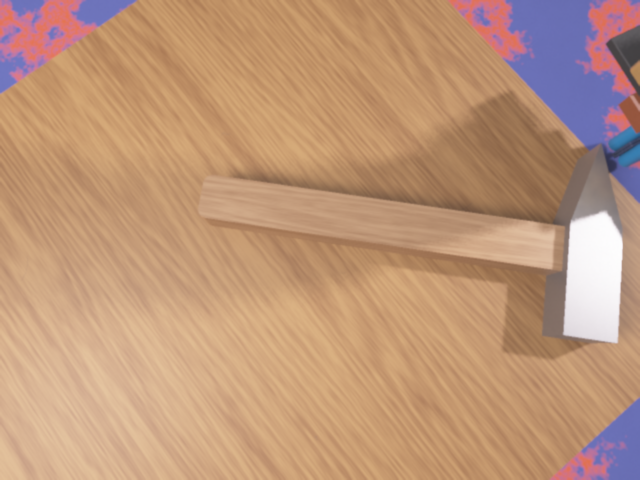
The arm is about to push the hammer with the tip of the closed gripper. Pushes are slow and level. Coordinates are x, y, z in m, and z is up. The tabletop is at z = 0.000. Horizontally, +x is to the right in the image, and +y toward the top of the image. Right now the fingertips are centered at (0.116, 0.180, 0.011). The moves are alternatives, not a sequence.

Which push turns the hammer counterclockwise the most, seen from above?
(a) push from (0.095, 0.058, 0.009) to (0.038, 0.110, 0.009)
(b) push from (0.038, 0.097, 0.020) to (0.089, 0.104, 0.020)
(b)
